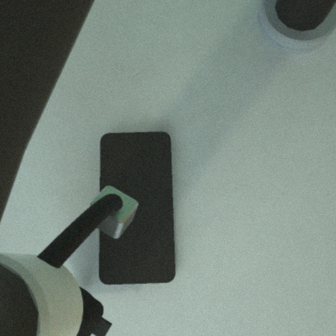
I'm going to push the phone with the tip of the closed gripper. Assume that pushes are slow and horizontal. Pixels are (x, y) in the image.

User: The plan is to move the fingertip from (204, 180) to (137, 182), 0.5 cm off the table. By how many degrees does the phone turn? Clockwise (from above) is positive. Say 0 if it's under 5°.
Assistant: -23
